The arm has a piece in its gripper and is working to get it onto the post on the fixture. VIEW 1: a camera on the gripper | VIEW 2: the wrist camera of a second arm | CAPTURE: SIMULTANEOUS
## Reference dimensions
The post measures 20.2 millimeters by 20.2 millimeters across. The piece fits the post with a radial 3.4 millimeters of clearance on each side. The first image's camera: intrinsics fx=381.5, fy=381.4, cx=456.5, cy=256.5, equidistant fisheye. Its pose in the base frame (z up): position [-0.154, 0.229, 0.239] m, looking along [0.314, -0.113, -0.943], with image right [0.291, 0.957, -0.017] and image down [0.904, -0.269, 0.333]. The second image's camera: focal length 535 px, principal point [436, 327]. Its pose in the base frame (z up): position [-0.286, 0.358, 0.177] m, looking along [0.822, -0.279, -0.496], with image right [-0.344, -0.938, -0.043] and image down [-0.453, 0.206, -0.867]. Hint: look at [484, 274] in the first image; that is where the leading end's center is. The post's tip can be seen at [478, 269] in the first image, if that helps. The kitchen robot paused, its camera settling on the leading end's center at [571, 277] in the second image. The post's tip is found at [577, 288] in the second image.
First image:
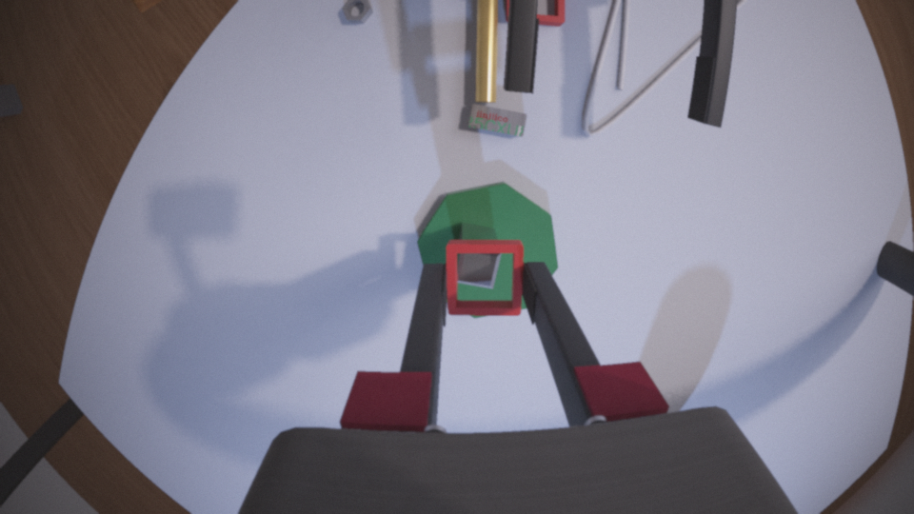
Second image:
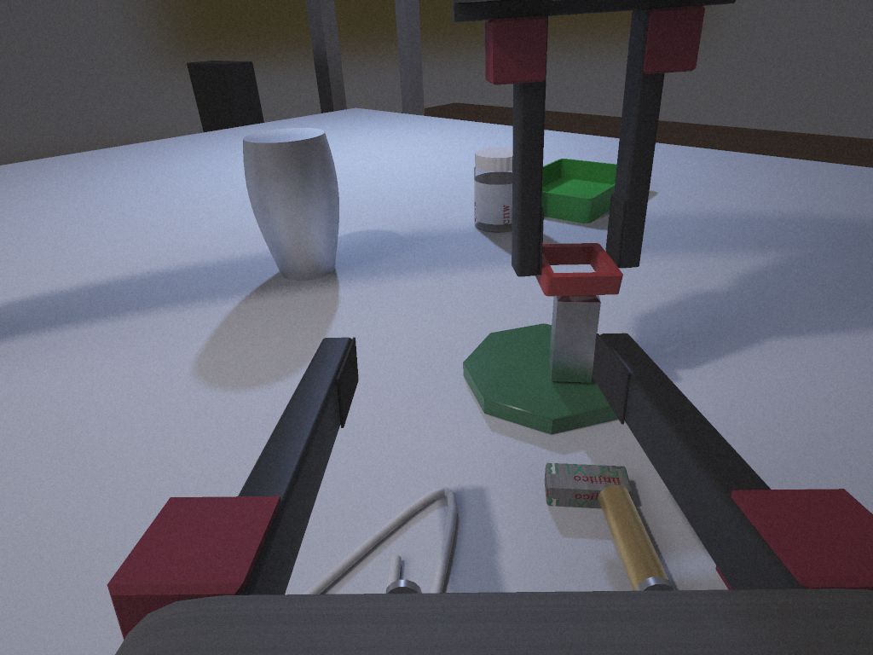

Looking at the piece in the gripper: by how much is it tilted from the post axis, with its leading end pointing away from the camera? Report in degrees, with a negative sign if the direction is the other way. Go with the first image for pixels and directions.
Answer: 4
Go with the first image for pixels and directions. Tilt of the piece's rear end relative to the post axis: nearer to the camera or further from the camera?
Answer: Nearer
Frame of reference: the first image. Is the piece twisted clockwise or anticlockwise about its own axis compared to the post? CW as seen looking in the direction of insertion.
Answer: Anticlockwise
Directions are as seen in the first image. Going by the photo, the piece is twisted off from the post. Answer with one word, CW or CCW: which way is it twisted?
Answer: CCW
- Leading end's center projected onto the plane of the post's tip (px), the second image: [570, 288]
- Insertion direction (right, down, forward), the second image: [0.04, 0.87, 0.50]
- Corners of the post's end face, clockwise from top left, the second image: [559, 281], [592, 282], [596, 296], [561, 296]
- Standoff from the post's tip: 6 mm
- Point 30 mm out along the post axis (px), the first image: [480, 294]
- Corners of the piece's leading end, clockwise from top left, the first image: [448, 239], [521, 239], [519, 308], [449, 307]
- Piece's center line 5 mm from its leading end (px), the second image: [573, 268]
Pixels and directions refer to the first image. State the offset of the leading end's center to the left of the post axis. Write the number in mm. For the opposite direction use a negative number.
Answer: -3
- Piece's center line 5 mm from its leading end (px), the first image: [484, 277]
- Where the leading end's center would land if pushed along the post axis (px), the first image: [484, 270]
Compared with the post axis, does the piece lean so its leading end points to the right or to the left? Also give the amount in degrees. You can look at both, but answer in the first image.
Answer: Right, 3 deg
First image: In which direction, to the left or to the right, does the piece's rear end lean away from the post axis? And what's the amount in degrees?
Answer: Left, 3 deg
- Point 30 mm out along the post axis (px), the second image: [582, 230]
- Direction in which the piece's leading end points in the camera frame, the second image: [-0.01, 0.83, 0.55]
